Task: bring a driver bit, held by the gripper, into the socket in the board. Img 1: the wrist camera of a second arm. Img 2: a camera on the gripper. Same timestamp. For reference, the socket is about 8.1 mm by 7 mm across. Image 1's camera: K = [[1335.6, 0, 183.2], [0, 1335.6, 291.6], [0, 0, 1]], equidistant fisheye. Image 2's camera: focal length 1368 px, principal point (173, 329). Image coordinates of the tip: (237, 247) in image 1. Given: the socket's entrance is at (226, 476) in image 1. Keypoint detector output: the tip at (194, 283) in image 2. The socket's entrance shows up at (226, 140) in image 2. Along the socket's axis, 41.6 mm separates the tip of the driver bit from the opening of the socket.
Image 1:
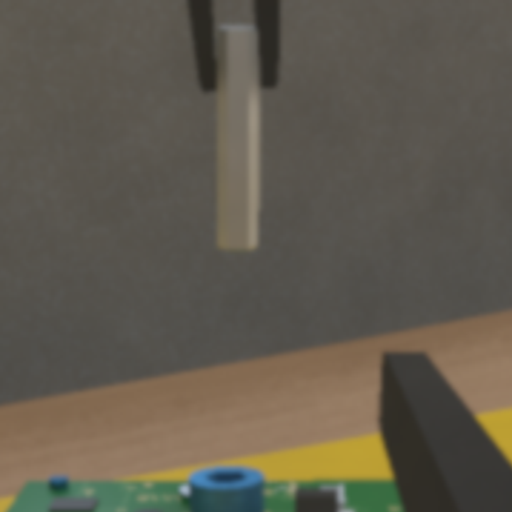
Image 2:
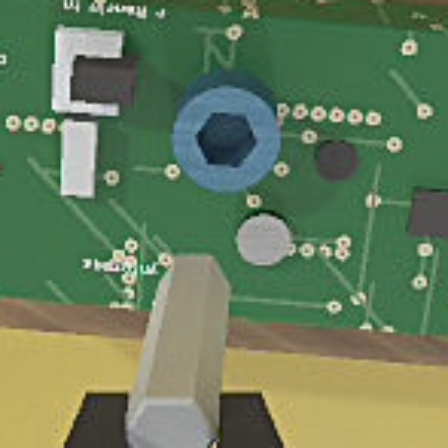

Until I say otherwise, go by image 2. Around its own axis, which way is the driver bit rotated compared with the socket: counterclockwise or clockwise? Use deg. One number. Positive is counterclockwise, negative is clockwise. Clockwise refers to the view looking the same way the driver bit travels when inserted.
5
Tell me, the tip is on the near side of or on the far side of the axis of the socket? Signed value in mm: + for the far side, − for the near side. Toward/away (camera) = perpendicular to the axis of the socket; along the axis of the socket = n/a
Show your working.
Image 2: tip at (194, 283), socket at (226, 140)
Image 1: tip at (237, 247), socket at (226, 476)
Let g be the gap along the axis, d the offset away from image 2's camera, and s the offset to the right in image 2
s ≈ -3.0 mm
In image 2 it looks 14.3 mm out along the axis: 0.29 g + 0.96 d + 0.03 s = 14.3
In image 1 it looks 40.4 mm out along the axis: 0.96 g + 0.3 d = 40.4
Solving: g = 41.3 mm, d = 2.5 mm
Answer: 2.5
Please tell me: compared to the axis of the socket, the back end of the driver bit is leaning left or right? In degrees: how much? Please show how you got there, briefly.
Tip at (194, 283)
30 mm back along its center line: (175, 395)
If it were straight, that would be at (185, 429)
The difference has a component of 11.0 px left
At about 12.45 px/mm, that's 11.0 / 12.45 = 0.9 mm
Its back end leans asin(0.9 / 30) = 2° that way, so its tip points right
Answer: left, 2 degrees
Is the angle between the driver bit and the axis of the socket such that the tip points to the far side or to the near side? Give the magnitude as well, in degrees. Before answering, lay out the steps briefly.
Tip at (194, 283)
30 mm back along its center line: (175, 395)
If it were straight, that would be at (185, 429)
The difference has a component of 32.9 px to the near side
At about 10.97 px/mm, that's 32.9 / 10.97 = 3.0 mm
Its back end leans asin(3.0 / 30) = 6° that way, so its tip points to the far side
Answer: far side, 6 degrees
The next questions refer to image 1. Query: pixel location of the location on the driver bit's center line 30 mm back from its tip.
(237, 78)
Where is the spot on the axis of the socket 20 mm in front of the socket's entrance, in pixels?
(223, 369)
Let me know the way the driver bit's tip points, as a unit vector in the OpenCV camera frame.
[0.01, 0.97, 0.26]
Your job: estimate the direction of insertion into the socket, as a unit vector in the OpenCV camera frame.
[0.03, 0.99, 0.16]
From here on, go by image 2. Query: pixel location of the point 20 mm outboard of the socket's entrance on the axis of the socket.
(225, 192)
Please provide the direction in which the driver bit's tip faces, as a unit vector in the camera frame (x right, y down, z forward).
[0.06, -0.33, 0.94]
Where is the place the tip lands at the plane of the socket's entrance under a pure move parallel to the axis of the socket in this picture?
(202, 156)
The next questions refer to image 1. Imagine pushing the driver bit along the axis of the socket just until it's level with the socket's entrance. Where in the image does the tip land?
(242, 472)
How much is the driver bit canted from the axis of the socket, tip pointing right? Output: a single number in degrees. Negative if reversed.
-2
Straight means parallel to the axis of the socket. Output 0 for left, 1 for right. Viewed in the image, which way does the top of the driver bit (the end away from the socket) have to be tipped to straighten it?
0
